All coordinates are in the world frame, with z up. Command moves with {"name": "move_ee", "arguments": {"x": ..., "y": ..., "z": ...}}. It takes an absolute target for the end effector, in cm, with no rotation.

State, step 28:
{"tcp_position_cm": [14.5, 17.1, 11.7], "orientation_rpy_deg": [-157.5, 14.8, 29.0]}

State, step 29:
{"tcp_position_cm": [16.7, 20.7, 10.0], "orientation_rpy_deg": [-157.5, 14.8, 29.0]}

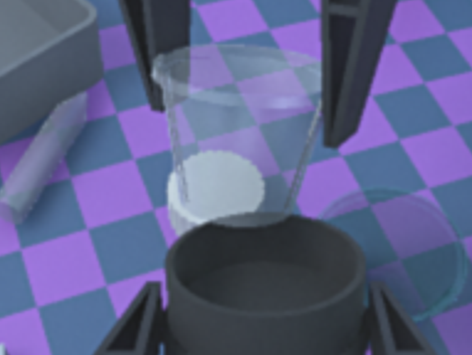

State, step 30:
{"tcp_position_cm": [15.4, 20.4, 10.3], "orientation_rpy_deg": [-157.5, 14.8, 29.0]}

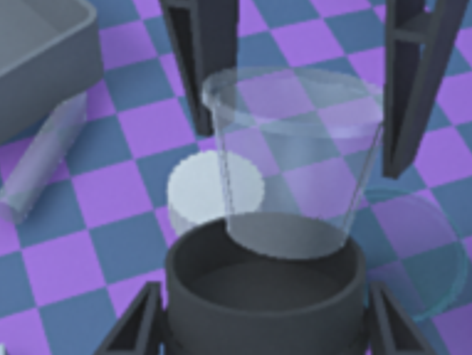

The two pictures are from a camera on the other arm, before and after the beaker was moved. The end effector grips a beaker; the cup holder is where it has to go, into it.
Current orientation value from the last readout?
[-157.5, 14.8, 29.0]

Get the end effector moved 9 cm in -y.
{"name": "move_ee", "arguments": {"x": 15.4, "y": 11.4, "z": 10.3}}

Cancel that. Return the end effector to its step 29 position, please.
{"name": "move_ee", "arguments": {"x": 16.7, "y": 20.7, "z": 10.0}}
